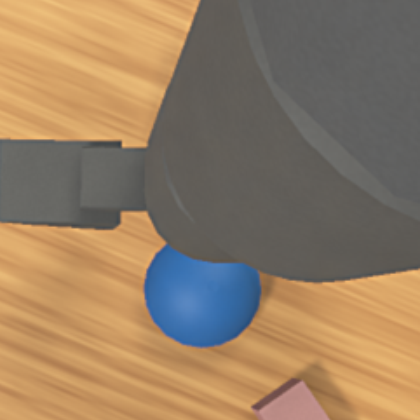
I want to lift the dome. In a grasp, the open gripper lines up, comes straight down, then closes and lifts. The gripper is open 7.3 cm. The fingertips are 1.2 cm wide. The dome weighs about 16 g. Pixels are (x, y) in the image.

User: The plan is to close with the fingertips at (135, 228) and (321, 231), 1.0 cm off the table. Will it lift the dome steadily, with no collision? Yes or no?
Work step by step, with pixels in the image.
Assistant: Way in: clear.
The fingers overlap it by 0.6 cm from their tips.
They only catch its edge, so the first finger pushes it aside.
Answer: No
